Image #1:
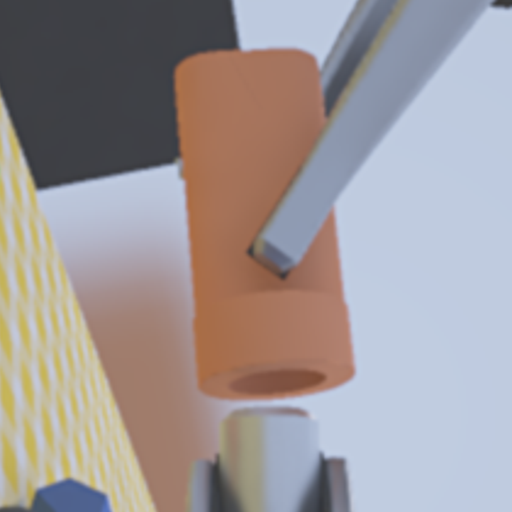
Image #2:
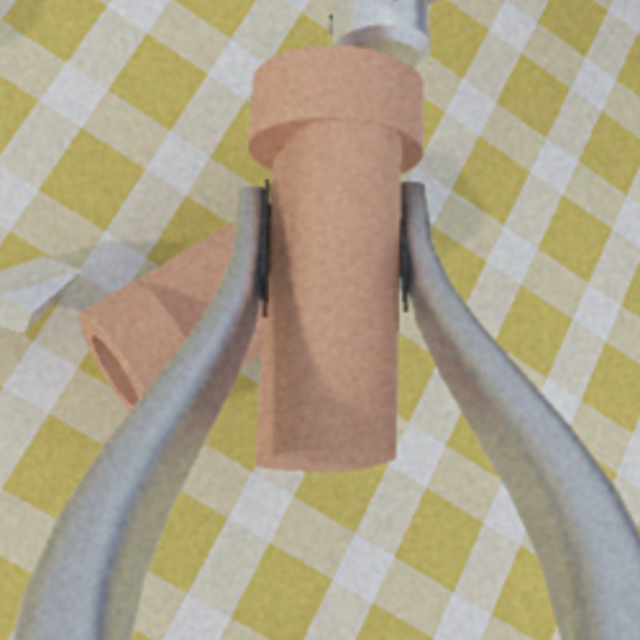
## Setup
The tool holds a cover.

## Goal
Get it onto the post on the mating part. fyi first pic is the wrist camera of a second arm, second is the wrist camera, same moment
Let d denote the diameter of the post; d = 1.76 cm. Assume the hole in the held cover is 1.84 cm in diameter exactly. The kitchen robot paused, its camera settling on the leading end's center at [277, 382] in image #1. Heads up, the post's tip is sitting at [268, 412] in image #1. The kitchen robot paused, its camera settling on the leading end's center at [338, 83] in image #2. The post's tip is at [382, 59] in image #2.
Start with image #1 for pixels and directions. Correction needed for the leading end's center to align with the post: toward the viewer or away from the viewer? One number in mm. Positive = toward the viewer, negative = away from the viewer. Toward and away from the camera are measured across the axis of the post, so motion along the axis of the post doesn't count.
9.3
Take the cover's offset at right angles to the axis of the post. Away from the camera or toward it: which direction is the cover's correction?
Toward the camera.
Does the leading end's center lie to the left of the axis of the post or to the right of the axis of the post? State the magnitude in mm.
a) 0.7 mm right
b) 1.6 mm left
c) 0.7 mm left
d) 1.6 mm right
d
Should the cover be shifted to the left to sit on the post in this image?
Yes
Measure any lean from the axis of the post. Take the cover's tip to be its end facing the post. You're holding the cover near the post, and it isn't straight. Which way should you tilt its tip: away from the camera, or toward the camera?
away
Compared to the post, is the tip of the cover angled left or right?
Right.
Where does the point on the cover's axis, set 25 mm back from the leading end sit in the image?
[265, 255]
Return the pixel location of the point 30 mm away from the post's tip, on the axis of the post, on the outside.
[265, 248]
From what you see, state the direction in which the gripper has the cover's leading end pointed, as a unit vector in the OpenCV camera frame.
[0.10, 0.97, -0.21]
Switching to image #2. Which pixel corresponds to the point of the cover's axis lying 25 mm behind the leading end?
[333, 221]
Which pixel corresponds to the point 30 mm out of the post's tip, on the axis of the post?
[391, 215]
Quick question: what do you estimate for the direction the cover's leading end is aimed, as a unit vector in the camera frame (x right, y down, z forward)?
[0.02, -0.92, 0.39]
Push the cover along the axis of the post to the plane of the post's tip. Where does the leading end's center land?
[337, 47]
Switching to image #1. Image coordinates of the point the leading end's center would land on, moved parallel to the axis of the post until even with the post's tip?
[278, 421]
